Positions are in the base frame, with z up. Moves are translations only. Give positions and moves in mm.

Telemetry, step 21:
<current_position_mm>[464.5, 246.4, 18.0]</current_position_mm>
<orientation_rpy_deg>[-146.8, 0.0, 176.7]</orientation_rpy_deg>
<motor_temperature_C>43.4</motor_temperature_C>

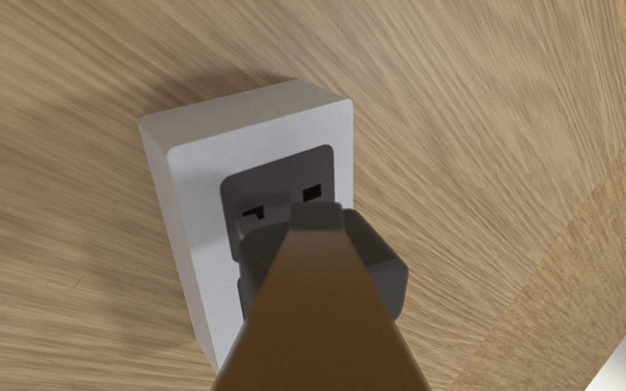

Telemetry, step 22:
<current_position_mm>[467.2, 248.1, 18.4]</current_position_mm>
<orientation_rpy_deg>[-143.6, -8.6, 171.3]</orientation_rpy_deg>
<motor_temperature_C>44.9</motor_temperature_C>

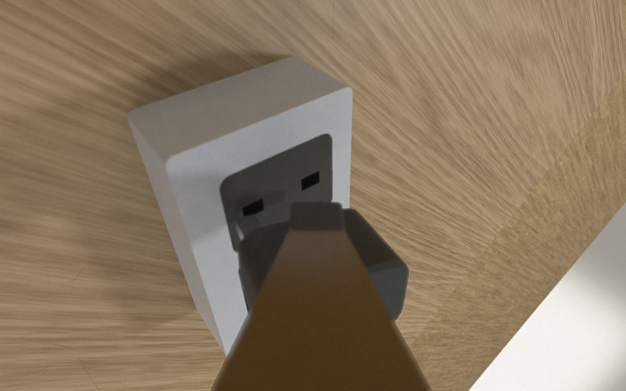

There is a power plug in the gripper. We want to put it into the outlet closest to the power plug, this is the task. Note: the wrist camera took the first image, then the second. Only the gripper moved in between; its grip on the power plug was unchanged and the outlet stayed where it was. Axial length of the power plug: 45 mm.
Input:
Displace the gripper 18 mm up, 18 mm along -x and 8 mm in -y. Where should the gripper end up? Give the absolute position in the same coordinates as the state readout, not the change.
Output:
[449.2, 240.1, 36.4]
